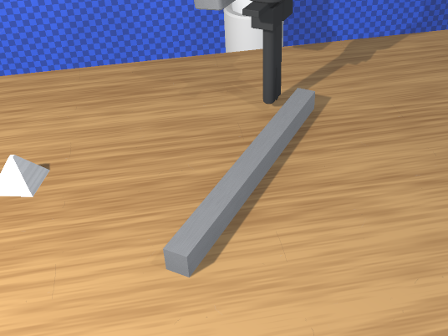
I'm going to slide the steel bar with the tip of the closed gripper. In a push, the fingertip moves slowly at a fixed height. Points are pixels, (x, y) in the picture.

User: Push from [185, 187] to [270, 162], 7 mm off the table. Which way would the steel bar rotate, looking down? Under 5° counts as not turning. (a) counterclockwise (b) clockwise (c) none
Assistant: c
